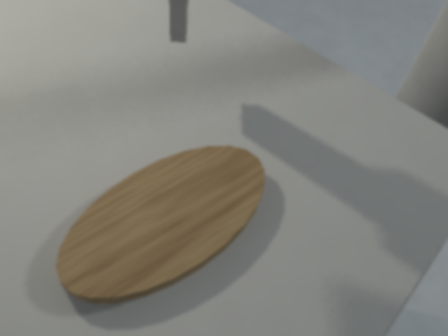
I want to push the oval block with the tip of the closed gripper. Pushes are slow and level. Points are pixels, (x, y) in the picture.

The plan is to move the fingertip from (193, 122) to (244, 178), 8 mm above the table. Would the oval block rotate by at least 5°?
Yes
